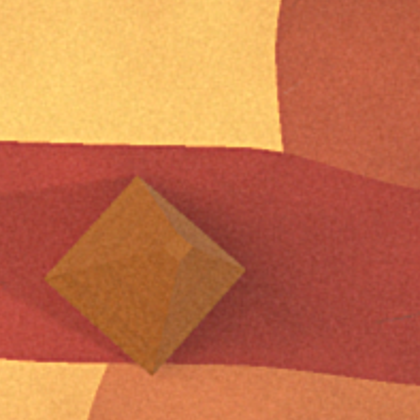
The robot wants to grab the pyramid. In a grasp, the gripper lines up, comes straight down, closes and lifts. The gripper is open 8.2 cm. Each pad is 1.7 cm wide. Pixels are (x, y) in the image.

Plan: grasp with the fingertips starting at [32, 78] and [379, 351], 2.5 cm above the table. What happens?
It's held firmly, and lifts cleanly.
